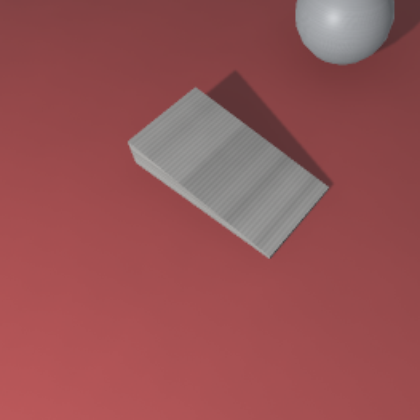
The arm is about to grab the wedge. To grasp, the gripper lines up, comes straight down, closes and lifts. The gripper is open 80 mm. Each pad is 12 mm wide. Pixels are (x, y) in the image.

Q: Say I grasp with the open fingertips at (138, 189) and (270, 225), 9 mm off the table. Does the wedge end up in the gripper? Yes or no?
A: No
